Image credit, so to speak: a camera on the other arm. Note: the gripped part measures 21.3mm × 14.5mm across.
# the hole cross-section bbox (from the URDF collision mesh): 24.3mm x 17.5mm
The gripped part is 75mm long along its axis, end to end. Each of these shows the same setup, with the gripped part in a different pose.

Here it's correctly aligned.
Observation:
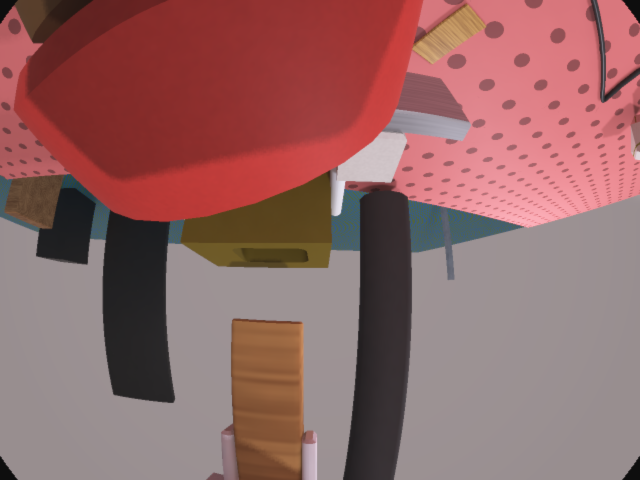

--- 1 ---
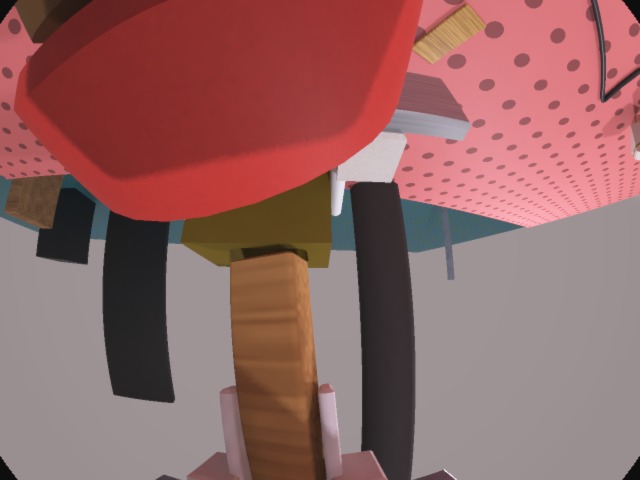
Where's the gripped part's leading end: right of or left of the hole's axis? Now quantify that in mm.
left, 1 mm
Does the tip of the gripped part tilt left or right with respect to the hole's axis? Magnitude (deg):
left, 5°
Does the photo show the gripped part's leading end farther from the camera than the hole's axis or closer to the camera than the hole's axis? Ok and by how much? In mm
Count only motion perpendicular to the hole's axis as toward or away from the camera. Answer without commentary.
closer, 6 mm
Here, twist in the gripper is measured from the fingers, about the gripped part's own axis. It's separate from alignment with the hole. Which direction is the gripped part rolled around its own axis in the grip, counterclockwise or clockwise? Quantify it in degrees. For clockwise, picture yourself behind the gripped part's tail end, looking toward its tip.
counterclockwise, 16°
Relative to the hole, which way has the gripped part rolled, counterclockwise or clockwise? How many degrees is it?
counterclockwise, 16°
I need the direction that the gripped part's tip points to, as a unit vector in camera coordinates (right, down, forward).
[-0.09, -0.94, 0.33]

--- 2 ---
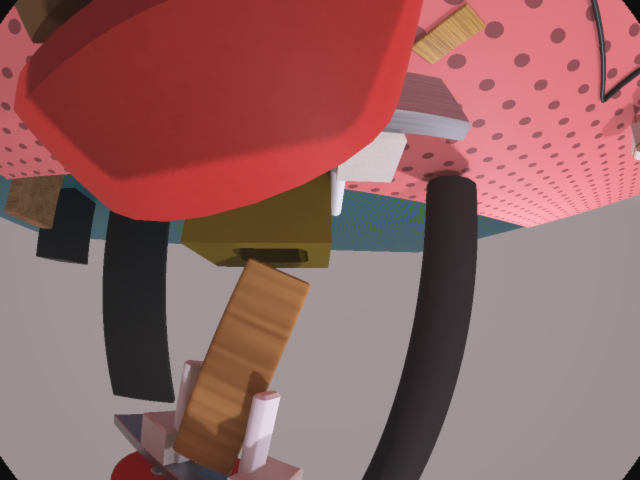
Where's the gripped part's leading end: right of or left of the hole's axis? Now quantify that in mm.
right, 3 mm
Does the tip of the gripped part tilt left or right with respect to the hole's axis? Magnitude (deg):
right, 22°
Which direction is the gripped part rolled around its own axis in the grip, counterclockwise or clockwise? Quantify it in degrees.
clockwise, 28°
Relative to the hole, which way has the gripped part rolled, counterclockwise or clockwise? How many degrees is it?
clockwise, 9°
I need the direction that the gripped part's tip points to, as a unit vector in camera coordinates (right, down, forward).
[0.37, -0.87, 0.33]

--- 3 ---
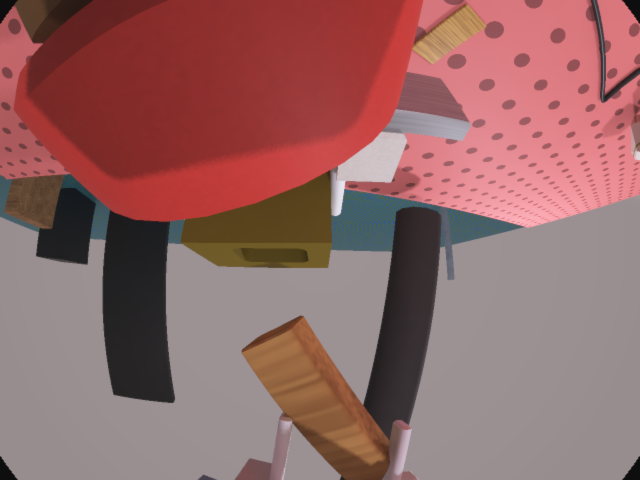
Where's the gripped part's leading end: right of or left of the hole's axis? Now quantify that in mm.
right, 1 mm
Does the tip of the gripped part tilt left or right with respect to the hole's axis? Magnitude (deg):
left, 33°
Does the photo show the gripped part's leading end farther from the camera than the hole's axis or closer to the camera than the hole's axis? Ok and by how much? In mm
farther, 2 mm
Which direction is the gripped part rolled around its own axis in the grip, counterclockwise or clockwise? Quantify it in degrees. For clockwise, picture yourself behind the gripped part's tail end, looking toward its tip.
counterclockwise, 14°
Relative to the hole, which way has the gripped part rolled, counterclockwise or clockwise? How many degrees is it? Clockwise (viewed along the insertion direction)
counterclockwise, 19°
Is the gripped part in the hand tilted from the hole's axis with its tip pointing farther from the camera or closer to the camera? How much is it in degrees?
closer, 4°
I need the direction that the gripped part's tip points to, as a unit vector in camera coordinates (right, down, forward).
[-0.51, -0.85, 0.11]

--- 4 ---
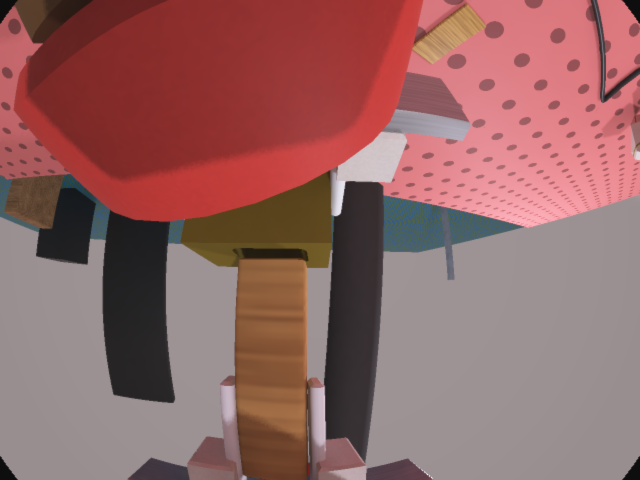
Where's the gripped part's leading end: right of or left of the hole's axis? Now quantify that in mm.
right, 1 mm
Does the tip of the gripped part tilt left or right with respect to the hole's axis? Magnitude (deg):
0°
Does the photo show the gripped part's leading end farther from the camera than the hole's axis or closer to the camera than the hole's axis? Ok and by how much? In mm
0 mm
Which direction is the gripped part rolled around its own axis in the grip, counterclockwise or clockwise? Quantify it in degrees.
counterclockwise, 9°
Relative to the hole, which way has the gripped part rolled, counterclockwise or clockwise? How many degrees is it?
0°
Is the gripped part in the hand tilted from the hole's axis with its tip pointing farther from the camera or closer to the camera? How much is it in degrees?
0°
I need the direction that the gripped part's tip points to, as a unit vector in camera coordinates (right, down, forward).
[0.00, -0.94, 0.33]

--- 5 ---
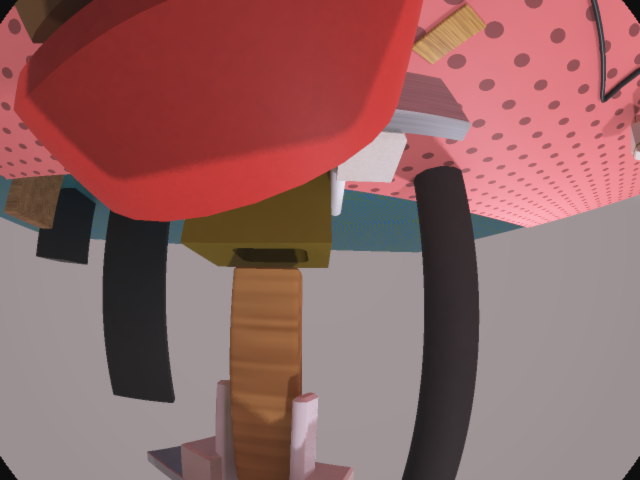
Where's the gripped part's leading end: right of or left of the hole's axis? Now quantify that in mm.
0 mm
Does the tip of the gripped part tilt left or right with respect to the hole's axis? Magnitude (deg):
0°
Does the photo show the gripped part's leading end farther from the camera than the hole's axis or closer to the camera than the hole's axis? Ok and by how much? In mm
0 mm
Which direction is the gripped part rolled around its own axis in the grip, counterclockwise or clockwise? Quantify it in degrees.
clockwise, 20°
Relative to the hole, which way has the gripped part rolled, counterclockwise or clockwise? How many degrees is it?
0°
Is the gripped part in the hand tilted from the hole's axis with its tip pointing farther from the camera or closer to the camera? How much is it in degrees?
0°
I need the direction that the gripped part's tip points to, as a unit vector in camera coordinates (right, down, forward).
[0.00, -0.94, 0.33]
